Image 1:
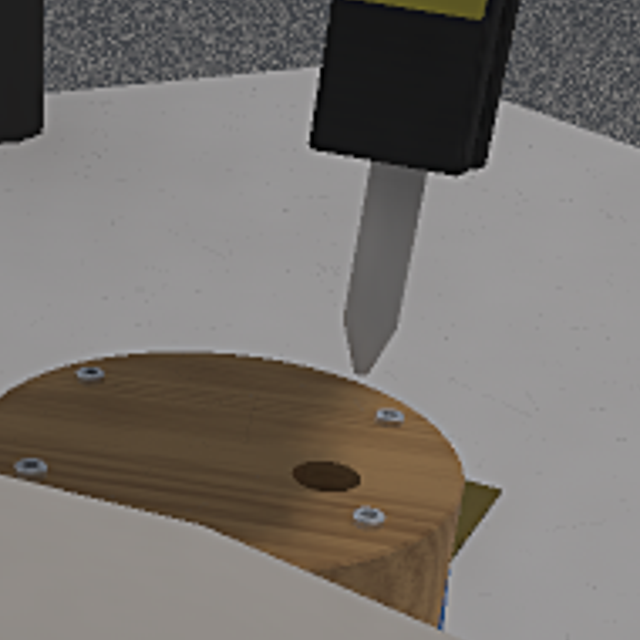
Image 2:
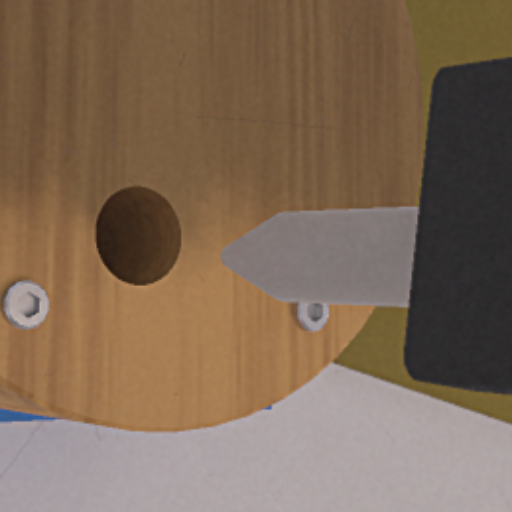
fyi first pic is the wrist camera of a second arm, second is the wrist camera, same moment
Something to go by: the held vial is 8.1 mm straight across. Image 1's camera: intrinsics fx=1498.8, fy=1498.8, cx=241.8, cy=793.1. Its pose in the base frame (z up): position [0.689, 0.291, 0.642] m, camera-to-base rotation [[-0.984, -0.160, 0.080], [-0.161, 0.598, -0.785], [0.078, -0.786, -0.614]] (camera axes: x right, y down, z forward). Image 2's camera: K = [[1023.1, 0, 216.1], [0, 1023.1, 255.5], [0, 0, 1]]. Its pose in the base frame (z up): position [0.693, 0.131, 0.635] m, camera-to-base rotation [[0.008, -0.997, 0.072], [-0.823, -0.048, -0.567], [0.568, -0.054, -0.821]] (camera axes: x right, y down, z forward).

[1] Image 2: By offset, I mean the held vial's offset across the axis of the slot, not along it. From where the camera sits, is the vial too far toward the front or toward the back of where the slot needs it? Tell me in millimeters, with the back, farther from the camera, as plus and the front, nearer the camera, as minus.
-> -1 mm
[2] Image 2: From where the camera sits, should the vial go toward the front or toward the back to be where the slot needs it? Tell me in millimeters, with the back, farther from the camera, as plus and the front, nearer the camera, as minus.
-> +1 mm
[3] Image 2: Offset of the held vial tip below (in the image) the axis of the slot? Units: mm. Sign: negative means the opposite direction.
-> 3
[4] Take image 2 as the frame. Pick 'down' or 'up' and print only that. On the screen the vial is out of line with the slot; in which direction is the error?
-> down
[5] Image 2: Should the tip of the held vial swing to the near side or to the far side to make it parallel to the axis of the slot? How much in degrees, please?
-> Far side, 11 degrees
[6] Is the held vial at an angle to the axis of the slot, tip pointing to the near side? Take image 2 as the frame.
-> Yes
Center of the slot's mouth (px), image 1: (326, 476)
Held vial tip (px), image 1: (360, 374)
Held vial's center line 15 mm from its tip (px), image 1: (380, 269)
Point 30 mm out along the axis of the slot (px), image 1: (349, 286)
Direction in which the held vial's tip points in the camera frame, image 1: [-0.15, 0.88, 0.45]
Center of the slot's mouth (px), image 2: (139, 235)
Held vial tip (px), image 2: (228, 256)
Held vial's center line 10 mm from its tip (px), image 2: (310, 256)
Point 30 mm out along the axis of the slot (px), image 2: (317, 211)
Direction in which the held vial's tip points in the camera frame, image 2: [-0.72, 0.00, 0.70]
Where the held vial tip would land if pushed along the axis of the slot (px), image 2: (136, 265)
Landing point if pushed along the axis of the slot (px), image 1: (346, 480)
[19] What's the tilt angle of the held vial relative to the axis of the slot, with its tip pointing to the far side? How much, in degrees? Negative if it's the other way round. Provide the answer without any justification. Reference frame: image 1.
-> -11
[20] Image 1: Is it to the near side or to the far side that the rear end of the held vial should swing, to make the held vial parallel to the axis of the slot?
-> Near side
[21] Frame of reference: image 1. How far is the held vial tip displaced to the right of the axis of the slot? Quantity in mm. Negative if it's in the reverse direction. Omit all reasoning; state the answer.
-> 3
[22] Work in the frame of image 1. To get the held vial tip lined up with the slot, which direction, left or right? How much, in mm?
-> Left, 3 mm
